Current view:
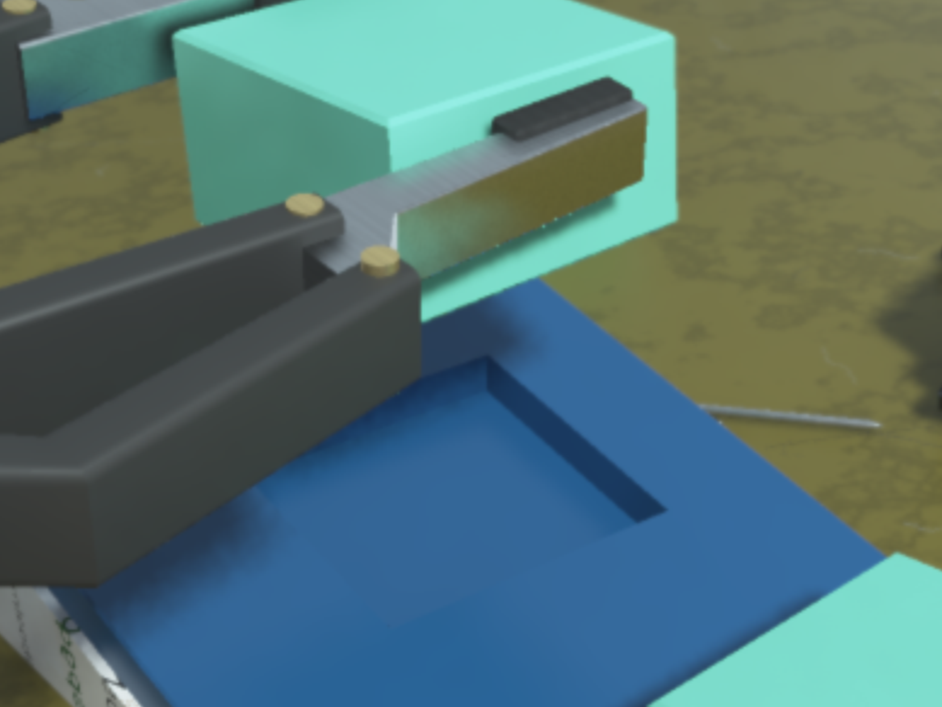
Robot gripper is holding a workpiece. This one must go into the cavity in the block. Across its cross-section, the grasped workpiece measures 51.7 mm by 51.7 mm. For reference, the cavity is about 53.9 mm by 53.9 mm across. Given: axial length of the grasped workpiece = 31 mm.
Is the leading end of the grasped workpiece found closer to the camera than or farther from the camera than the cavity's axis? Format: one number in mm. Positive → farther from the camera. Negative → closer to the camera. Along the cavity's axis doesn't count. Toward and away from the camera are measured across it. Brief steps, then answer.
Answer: Leading end at (437, 225), cavity at (443, 479)
Gap along the axis ≈ 51.3 mm
Pushed straight in, it lands at (430, 489)
Its miss has a component of 10.9 px closer to the camera
Scale that way ≈ 3.69 px/mm
Offset = 10.9 / 3.69 = 3.0 mm
Final answer: -3.0
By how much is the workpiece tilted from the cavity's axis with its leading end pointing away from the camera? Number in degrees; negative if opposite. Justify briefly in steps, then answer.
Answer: Leading end at (437, 225)
30 mm back along its center line: (423, 36)
If it were straight, that would be at (441, 46)
The difference has a component of 11.2 px farther from the camera
At about 3.04 px/mm, that's 11.2 / 3.04 = 3.7 mm
Its rear end leans asin(3.7 / 30) = 7° that way, so its leading end points closer to the camera
Final answer: -7
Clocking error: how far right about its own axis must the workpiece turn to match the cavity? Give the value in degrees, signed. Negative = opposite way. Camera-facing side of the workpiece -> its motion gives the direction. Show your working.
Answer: Across its leading end, its midline runs from (299, 274) to (560, 180)
Matched to the cavity, that would run from (290, 269) to (570, 184)
So it's rolled about 6° right
Final answer: -6
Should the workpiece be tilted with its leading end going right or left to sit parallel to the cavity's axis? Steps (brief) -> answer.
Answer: Leading end at (437, 225)
30 mm back along its center line: (423, 36)
If it were straight, that would be at (441, 46)
The difference has a component of 18.0 px left
At about 6.98 px/mm, that's 18.0 / 6.98 = 2.6 mm
Its rear end leans asin(2.6 / 30) = 5° that way, so its leading end points right
Final answer: Left
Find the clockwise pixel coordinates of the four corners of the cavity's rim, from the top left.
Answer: (219, 448), (487, 354), (668, 510), (390, 629)
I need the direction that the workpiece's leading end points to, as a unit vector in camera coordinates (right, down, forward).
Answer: [-0.01, 0.89, 0.46]
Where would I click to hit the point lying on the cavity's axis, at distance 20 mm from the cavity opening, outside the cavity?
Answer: (446, 381)
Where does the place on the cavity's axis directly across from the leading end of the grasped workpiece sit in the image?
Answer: (451, 215)
